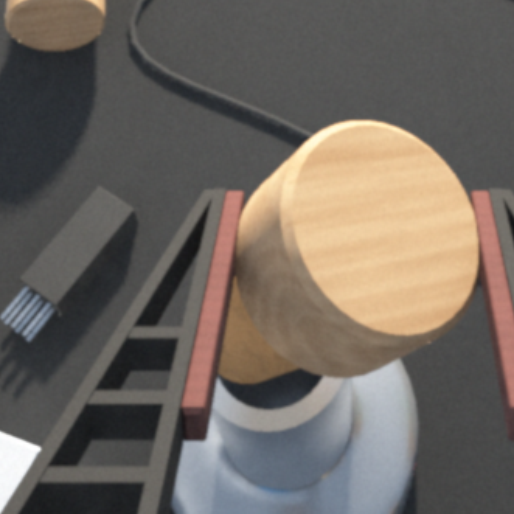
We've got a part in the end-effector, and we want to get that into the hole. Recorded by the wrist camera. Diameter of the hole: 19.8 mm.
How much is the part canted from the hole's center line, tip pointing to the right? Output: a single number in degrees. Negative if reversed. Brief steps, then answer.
Tip at [245, 327]
30 mm back along its center line: [337, 261]
If it were straight, that would be at [224, 245]
The difference has a component of 107.0 px to the right
At about 8.2 px/mm, that's 107.0 / 8.2 = 13.0 mm
Its back end leans asin(13.0 / 30) = 26° that way, so its tip points to the left
Answer: -26

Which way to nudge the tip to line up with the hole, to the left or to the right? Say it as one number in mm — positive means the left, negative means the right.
-3.4

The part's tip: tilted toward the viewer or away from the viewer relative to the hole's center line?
away

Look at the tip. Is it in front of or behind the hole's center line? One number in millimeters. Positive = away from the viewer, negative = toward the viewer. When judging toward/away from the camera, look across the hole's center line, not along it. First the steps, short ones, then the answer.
Tip at [245, 327], hole at [272, 345]
Gap along the axis ≈ 22.2 mm
Pushed straight in, it lands at [257, 373]
Its miss has a component of 22.8 px toward the viewer
Scale that way ≈ 6.28 px/mm
Offset = 22.8 / 6.28 = 3.6 mm
Answer: -3.6
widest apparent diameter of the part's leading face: 109 px
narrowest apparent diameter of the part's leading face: 95 px
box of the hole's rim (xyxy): [212, 285, 331, 409]
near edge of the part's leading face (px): [254, 383]
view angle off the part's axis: 27°
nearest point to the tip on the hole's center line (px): [262, 297]
